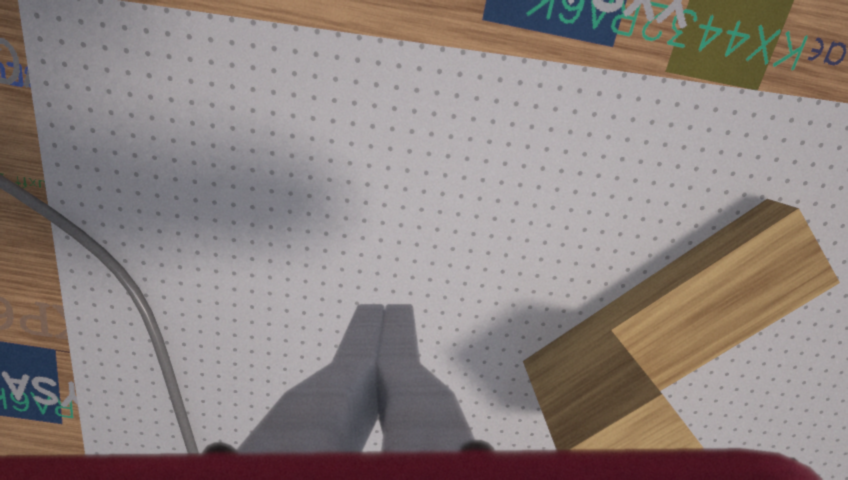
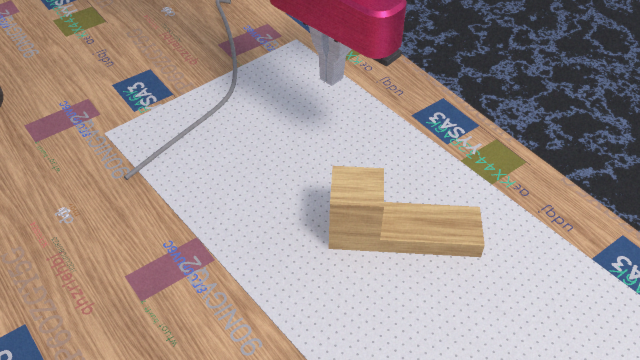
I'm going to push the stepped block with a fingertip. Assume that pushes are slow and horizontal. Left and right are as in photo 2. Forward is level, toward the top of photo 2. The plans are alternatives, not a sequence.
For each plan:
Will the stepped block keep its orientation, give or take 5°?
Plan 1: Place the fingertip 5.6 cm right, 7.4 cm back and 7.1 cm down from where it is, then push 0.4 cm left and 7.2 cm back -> No.
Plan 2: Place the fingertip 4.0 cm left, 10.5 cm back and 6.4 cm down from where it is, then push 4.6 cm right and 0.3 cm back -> Yes.
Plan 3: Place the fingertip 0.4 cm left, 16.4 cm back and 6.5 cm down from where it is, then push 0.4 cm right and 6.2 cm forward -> No.
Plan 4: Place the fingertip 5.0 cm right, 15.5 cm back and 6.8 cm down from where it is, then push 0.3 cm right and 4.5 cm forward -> No.
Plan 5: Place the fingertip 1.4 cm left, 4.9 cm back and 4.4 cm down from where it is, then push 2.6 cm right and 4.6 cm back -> No.
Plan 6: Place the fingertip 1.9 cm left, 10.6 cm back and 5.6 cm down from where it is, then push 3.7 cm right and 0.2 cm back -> Yes.
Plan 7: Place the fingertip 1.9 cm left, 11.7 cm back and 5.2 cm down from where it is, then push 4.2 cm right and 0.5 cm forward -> Yes.
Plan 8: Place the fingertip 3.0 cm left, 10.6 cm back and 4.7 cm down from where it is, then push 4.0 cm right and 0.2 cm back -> Yes.
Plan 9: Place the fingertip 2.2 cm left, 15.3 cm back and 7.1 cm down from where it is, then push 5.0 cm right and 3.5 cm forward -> No.
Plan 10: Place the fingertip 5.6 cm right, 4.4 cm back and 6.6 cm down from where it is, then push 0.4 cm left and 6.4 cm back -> No.
